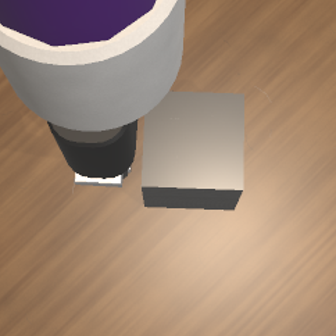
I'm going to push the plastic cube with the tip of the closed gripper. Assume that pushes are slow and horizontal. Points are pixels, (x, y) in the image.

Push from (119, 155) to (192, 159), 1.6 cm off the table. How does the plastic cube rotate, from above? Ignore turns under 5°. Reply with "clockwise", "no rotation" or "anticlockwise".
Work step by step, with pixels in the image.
In the image, it goes mostly right.
The center of mass is at (192, 153). Projected to the push's height, it's at (191, 158).
The push's line passes through the center of mass.
Pushing right, through the center of mass, slides it with almost no turn.
Answer: no rotation
